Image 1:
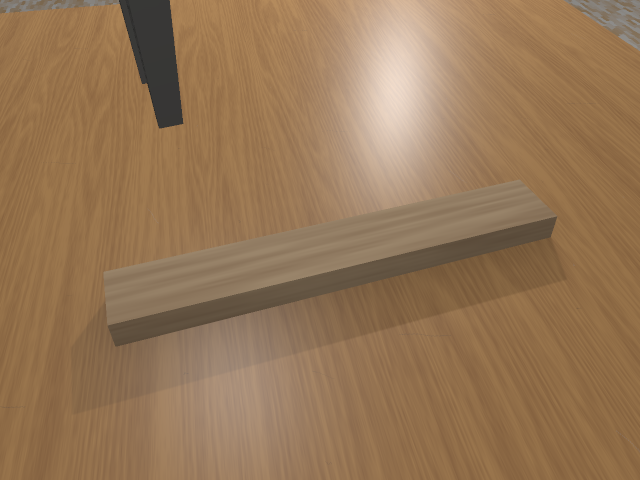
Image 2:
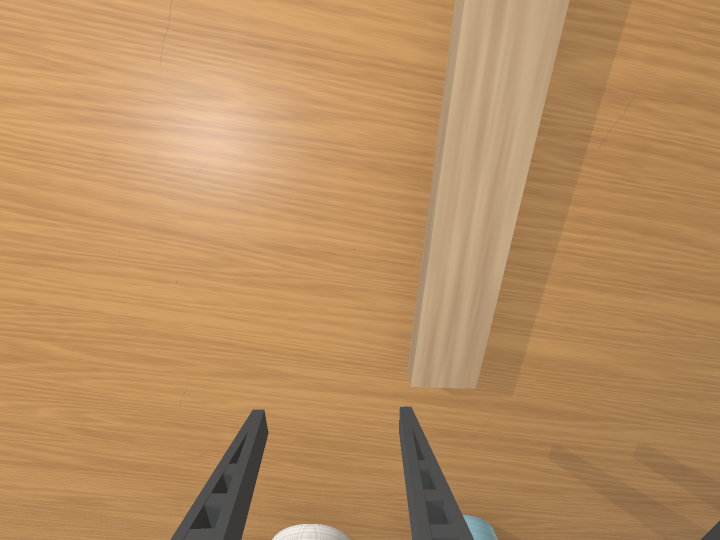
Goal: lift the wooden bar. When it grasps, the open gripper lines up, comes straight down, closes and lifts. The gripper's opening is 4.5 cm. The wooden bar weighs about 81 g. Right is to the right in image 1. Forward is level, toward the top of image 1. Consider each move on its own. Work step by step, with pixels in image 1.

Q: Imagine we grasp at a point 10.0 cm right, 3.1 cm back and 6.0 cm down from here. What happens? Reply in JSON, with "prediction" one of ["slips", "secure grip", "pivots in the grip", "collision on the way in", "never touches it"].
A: Open fingertips: (344, 207) and (381, 259)
Their height above the table: 2.1 cm
Way in: clear.
Between the pads: nothing. They close 0.6 cm short of it.
Answer: {"prediction": "never touches it"}

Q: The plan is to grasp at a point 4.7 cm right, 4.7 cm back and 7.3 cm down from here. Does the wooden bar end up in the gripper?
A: Open fingertips: (247, 246) and (273, 302)
Their height above the table: 0.8 cm
Way in: clear.
The fingers overlap it by 0.7 cm from their tips.
Width at the pads: 3.7 cm
Once gripped, the pads press on it head-on.
Weight: about 81 g
Center of mass: (340, 253), 4.5 cm horizontally from the middle of where it's gripped
The pads can hold that.
Answer: Yes.

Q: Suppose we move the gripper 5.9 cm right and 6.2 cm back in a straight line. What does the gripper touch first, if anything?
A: Path of the gripper's tip: (161, 101) to (272, 171)
Height above the table: 8.1 cm to 8.1 cm
Nothing is in the way.
Answer: Nothing
